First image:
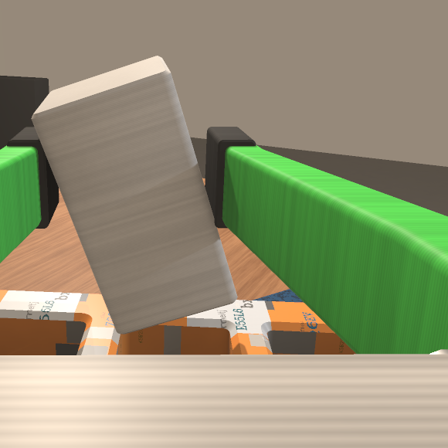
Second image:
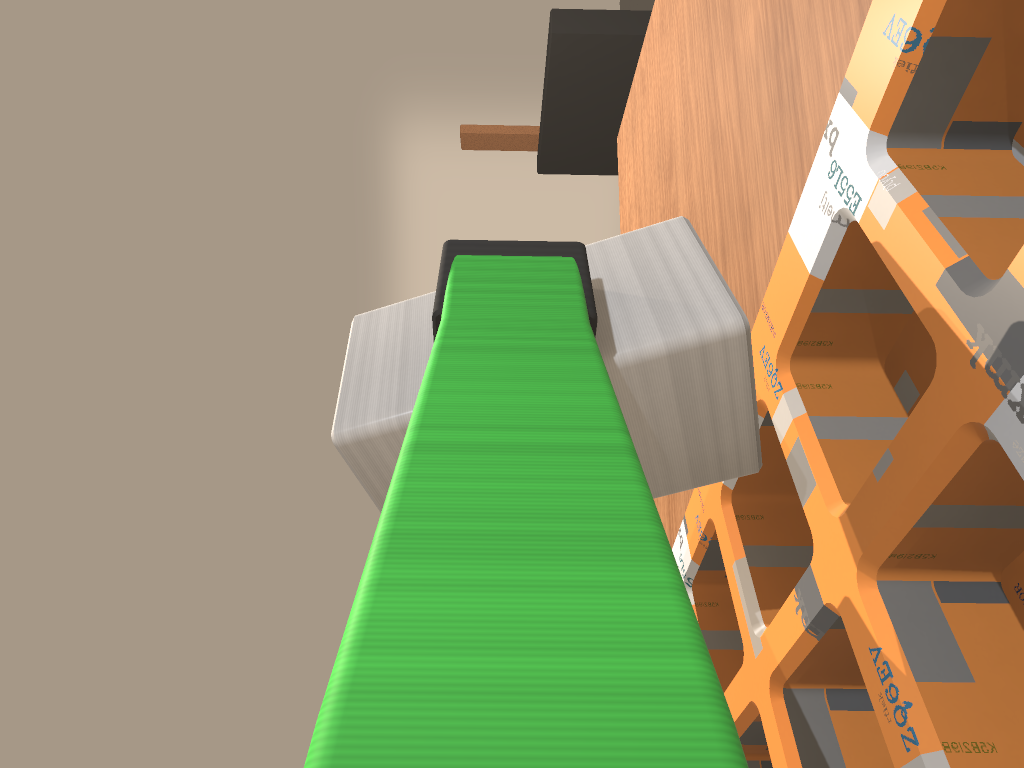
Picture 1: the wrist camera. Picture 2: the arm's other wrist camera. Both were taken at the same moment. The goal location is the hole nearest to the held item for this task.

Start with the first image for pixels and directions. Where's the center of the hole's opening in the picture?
(174, 350)

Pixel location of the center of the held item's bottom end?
(172, 287)

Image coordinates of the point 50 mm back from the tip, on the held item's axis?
(118, 131)

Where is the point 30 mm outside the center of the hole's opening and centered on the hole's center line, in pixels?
(177, 256)

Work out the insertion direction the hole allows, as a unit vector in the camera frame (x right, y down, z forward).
[0.00, 0.96, 0.27]

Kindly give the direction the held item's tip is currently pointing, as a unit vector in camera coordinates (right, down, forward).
[0.31, 0.89, 0.33]

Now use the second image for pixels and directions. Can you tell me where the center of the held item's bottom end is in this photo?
(724, 340)

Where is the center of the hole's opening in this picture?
(837, 363)

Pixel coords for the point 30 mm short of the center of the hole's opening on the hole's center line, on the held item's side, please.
(656, 360)

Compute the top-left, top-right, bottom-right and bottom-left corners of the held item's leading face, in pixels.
(686, 216), (749, 321), (762, 469), (706, 353)

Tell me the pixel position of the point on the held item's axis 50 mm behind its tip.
(451, 416)

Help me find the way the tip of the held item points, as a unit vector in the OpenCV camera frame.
[0.95, -0.27, -0.13]

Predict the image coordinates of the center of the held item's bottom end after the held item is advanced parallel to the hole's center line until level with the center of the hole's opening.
(823, 342)

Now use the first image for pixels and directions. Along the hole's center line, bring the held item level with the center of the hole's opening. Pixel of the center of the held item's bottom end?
(171, 338)

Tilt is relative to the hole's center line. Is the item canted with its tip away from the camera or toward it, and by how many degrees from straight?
Tip away from the camera, 6°

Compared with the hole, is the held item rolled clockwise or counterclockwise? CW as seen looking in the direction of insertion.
Counterclockwise

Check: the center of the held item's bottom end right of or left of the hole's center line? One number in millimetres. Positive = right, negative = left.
-1.1

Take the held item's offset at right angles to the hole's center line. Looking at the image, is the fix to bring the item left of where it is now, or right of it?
The fix is to bring it right.

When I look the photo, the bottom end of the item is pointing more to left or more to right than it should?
right

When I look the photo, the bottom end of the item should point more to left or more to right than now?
left

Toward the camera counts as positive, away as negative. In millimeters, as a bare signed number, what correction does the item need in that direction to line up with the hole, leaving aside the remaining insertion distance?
6.4

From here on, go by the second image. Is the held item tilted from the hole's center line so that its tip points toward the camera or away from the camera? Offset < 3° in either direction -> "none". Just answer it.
Toward

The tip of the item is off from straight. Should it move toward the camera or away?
away
